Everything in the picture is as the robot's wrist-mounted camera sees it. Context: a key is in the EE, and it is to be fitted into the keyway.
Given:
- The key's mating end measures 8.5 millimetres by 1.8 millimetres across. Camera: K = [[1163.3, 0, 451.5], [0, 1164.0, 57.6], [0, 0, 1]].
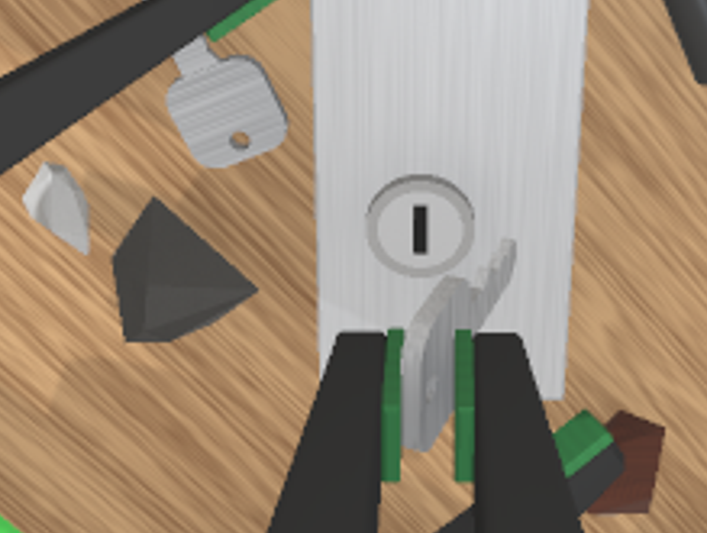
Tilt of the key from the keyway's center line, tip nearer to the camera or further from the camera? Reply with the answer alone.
further
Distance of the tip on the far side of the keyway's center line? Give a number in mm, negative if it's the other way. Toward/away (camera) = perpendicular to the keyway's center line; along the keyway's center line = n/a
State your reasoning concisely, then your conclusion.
Tip at [511, 247], keyway at [420, 230]
Gap along the axis ≈ 7.6 mm
Pushed straight in, it lands at [509, 225]
Its miss has a component of 1.5 px nearer to the camera
Scale that way ≈ 5.24 px/mm
Offset = 1.5 / 5.24 = 0.3 mm
So: -0.3
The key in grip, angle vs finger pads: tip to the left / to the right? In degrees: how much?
right, 20°
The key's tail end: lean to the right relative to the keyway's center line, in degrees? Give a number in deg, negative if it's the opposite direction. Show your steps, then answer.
Tip at [511, 247]
30 mm back along its center line: [448, 343]
If it were straight, that would be at [524, 355]
The difference has a component of 74.4 px to the left
At about 7.17 px/mm, that's 74.4 / 7.17 = 10.4 mm
Its tail end leans asin(10.4 / 30) = 20° that way, so its tip points to the right
So: -20
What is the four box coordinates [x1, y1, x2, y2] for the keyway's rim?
[412, 205, 428, 254]
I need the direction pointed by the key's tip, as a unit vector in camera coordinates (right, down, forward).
[0.34, -0.30, 0.89]
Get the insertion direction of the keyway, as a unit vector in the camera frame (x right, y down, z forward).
[-0.01, -0.35, 0.94]
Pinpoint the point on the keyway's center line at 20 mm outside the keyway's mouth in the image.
[418, 293]
